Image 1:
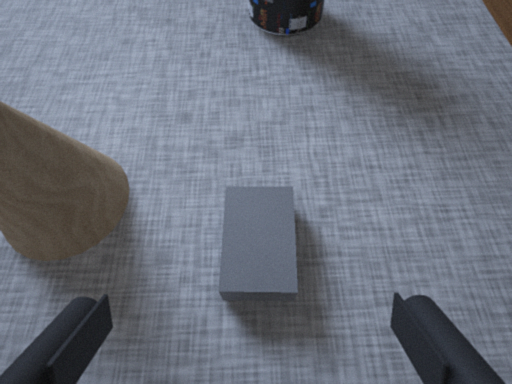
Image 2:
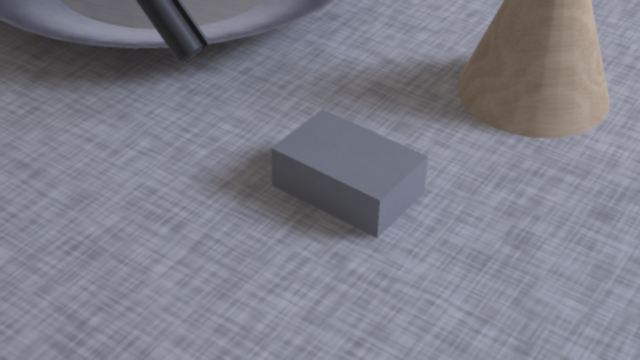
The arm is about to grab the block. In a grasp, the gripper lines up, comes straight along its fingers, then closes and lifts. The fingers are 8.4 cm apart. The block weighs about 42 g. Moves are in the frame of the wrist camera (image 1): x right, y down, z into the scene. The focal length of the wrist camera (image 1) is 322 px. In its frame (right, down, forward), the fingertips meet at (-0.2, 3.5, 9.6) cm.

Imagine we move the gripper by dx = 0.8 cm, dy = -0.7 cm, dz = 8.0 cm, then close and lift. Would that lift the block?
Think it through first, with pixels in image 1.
Open fingertips: (190, 243) and (343, 242)
Their height above the table: 1.1 cm
Way in: clear.
The fingers overlap it by 2.1 cm from their tips.
Width at the pads: 3.8 cm
Once gripped, the pads press on it head-on.
Weight: about 42 g
Center of mass: (259, 242)
The pads can hold that.
Answer: Yes.

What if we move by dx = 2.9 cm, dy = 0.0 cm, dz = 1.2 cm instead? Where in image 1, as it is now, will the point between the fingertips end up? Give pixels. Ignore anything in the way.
(336, 296)

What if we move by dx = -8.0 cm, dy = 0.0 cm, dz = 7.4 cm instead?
(101, 258)

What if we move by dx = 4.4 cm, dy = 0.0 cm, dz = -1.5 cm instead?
(423, 331)
